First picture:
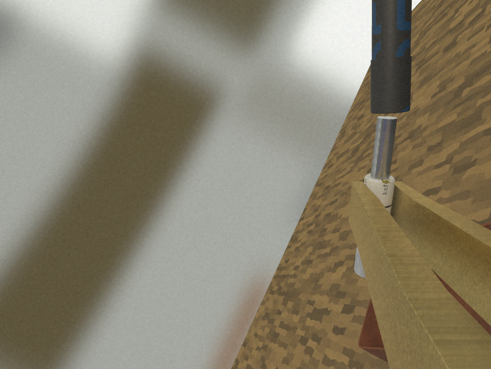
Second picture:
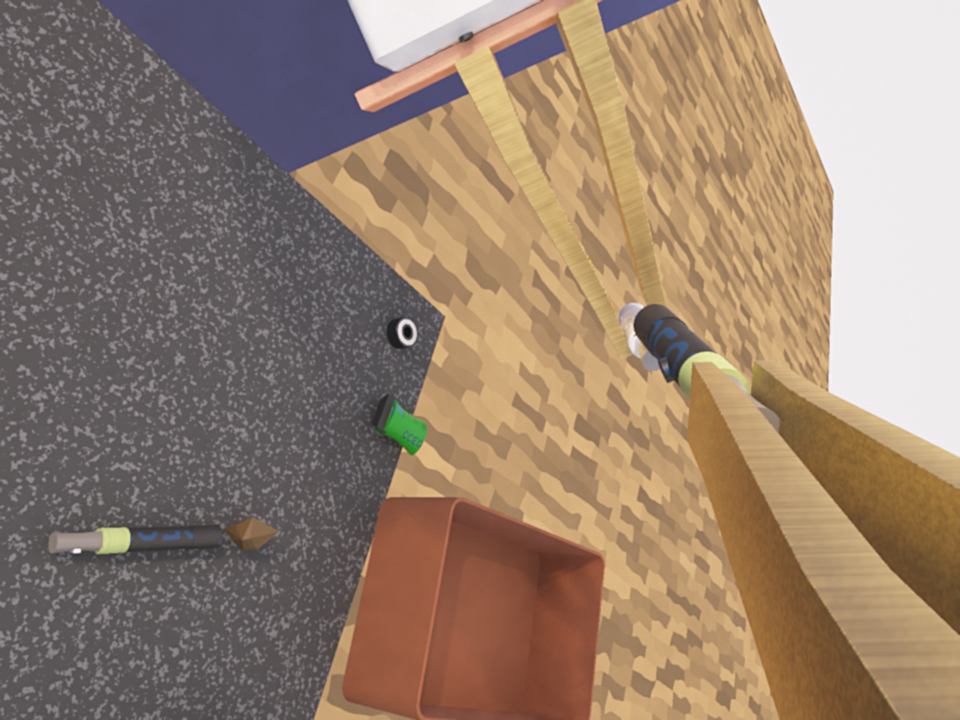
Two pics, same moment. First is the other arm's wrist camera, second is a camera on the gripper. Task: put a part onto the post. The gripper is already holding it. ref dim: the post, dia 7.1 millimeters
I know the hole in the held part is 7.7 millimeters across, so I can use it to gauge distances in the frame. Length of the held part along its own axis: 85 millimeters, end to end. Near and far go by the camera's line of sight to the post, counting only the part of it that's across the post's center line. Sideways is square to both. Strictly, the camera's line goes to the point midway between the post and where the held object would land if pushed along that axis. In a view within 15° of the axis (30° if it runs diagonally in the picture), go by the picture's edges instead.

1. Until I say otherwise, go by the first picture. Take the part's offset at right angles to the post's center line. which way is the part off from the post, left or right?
right

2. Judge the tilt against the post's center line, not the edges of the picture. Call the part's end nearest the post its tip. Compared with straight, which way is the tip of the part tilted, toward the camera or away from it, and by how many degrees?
Toward the camera, 2°

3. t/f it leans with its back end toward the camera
false

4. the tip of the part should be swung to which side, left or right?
left

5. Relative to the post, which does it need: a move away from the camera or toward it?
away

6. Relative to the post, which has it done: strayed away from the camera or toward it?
toward

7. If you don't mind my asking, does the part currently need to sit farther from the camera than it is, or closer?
farther
